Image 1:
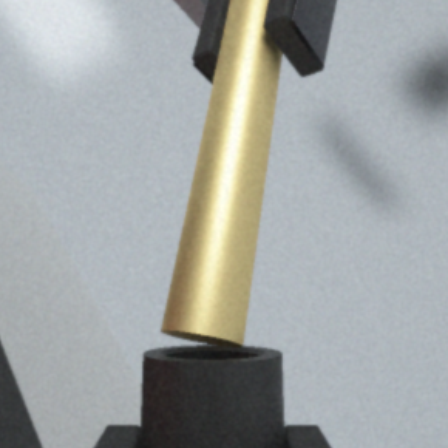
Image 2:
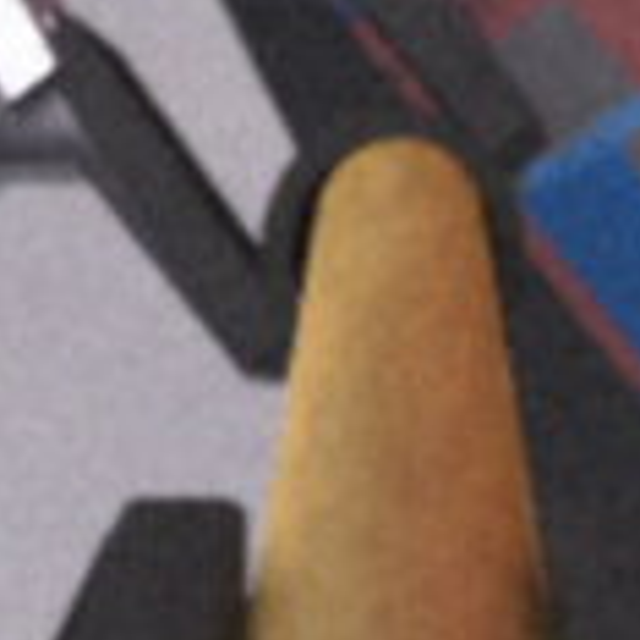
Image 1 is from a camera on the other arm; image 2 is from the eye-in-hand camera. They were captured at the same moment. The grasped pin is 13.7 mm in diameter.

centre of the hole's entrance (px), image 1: [212, 352]
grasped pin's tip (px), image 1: [201, 339]
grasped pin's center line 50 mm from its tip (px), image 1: [244, 93]
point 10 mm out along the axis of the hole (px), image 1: [212, 290]
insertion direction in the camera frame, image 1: [0.00, 0.98, -0.22]
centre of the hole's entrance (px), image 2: [392, 247]
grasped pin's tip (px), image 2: [400, 222]
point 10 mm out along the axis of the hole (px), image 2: [392, 254]
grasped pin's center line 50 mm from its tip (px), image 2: [399, 524]
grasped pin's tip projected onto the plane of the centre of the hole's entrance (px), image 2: [400, 221]
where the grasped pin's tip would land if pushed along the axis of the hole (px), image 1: [201, 353]
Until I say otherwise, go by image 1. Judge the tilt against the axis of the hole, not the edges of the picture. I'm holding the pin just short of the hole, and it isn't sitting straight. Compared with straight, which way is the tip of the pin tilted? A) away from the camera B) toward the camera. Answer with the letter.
B
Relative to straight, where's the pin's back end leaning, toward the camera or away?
It's leaning away from the camera.
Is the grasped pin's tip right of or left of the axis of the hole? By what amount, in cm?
left, 0.18 cm
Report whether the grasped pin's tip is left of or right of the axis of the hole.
left
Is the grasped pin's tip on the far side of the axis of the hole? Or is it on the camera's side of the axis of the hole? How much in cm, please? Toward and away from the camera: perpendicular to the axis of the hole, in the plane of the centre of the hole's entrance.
camera's side, 0.12 cm
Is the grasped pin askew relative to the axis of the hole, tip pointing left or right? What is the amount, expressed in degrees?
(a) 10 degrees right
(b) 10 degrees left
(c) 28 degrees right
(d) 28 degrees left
b
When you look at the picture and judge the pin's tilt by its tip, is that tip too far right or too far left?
The tip is too far left.
